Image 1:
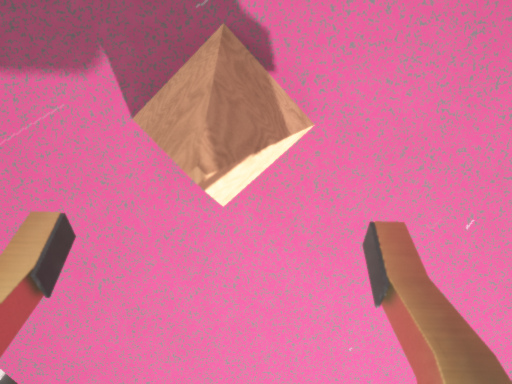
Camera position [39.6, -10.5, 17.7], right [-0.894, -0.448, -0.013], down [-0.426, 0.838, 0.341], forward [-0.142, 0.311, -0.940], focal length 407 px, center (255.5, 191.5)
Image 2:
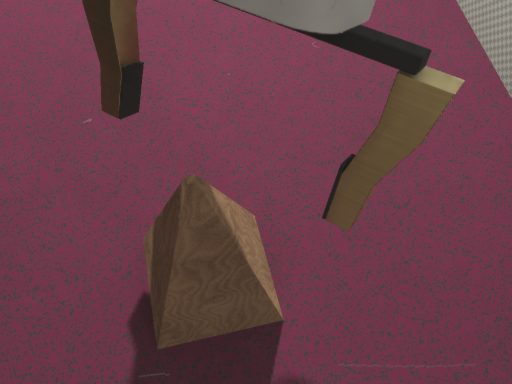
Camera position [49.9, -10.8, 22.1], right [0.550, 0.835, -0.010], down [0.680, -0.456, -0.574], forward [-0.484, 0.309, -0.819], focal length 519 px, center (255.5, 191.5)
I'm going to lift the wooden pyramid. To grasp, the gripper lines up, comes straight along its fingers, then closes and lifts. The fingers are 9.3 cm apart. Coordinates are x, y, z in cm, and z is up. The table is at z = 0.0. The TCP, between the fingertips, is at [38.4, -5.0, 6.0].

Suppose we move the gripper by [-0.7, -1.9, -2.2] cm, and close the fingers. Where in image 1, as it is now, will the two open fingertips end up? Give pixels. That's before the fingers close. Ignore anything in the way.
[133, 162] and [396, 169]

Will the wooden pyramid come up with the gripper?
No.
